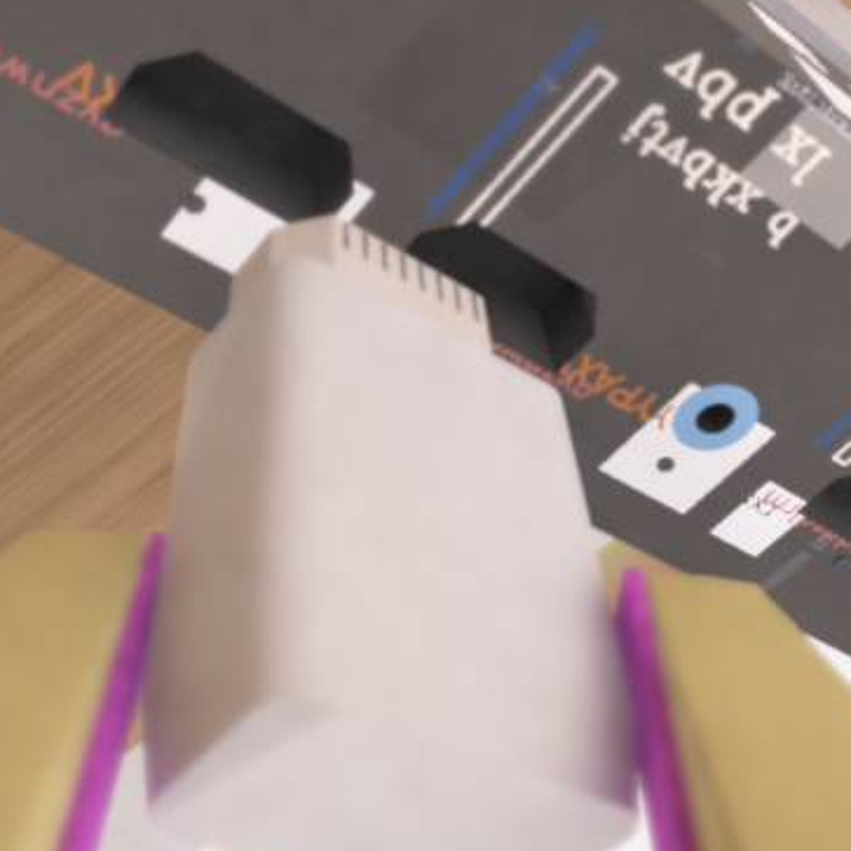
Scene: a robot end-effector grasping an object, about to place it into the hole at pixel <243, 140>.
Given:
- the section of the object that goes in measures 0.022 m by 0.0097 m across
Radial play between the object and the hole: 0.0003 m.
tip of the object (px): [375, 293]
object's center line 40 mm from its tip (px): [400, 752]
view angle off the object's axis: 40 deg
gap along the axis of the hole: 11.2 mm
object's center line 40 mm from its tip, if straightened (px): [408, 733]
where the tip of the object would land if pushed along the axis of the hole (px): [370, 220]
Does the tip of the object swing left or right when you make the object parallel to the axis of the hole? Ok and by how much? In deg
left, 1 deg
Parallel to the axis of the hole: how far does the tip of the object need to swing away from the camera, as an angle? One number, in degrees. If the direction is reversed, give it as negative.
3
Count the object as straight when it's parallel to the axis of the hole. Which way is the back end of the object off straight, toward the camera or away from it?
Away from the camera, by 3°.
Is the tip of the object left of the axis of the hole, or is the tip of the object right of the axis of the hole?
right
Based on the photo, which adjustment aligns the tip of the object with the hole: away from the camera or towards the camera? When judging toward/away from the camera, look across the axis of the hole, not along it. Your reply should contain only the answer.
towards
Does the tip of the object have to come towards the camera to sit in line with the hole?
yes
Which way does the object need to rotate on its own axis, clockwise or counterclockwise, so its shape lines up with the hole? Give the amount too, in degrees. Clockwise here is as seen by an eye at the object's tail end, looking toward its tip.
0 deg
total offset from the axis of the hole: 14.1 mm
